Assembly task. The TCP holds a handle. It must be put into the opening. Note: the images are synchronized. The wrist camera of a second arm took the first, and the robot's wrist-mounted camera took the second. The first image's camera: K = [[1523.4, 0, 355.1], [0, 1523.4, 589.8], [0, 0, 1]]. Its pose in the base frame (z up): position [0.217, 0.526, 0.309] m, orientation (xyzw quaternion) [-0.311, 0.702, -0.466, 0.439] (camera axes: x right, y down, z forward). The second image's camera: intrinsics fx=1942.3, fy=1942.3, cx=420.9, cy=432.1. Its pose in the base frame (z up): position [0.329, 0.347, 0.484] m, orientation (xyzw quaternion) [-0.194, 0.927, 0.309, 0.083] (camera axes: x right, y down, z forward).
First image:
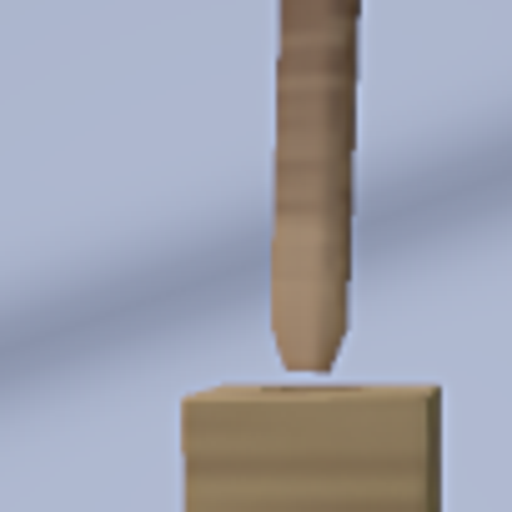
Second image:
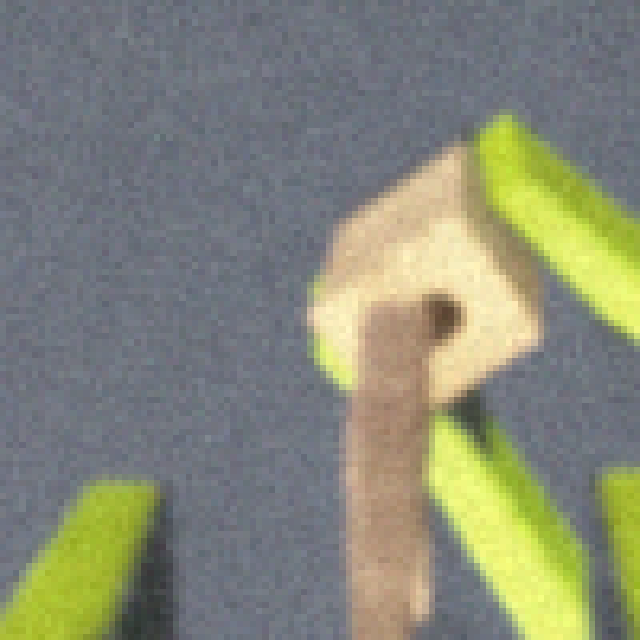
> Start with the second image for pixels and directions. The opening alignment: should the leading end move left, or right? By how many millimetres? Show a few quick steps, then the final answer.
Leading end at [396, 310], opening at [425, 325]
Gap along the axis ≈ 1.4 mm
Pushed straight in, it lands at [397, 306]
Its miss has a component of 31.7 px left
Scale that way ≈ 8.83 px/mm
Offset = 31.7 / 8.83 = 3.6 mm
Answer: Right, 3.6 mm
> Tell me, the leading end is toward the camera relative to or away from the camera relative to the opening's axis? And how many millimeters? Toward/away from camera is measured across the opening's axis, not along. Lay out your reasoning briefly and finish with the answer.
The second image: leading end at [396, 310], opening at [425, 325]
The first image: leading end at [307, 371], opening at [316, 389]
Let g be the gap along the axis, d the offset away from the second image's camera, and s the offset to the right in the second image
s ≈ -3.6 mm
In the second image it looks -1.3 mm out along the axis: 0.32 g + 0.95 d + 0.02 s = -1.3
In the first image it looks 1.6 mm out along the axis: 1.0 g - 0.04 d - 0.05 s = 1.6
Solving: g = 1.4 mm, d = -1.7 mm
Answer: Toward, 1.7 mm
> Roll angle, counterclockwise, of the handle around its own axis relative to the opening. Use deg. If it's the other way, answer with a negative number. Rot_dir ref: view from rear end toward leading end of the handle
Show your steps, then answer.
Across its leading end, its midline runs from [375, 310] to [417, 309]
Matched to the opening, that would run from [379, 322] to [413, 298]
So it's rolled about 34° clockwise
Answer: -34
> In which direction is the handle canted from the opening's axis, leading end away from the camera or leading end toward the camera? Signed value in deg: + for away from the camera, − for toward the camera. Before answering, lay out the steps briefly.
If it were straight, the handle would be seen about 18° from end-on
It's seen about 16° from end-on
Its rear end leans 18 - 16 = 2° toward the camera, so its leading end points away from the camera
Answer: 2
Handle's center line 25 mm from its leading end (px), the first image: [316, 81]
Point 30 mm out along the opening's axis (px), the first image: [308, 31]
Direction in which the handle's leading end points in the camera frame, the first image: [-0.04, 0.98, 0.20]
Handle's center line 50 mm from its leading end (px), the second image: [389, 468]
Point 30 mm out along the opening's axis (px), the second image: [411, 421]
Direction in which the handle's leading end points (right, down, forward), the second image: [0.00, -0.34, 0.94]
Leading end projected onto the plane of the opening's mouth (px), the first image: [307, 386]
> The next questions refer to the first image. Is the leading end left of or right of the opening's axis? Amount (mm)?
Left, 0.7 mm
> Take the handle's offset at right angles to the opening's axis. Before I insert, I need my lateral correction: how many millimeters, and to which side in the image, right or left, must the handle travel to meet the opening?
0.7 mm, right
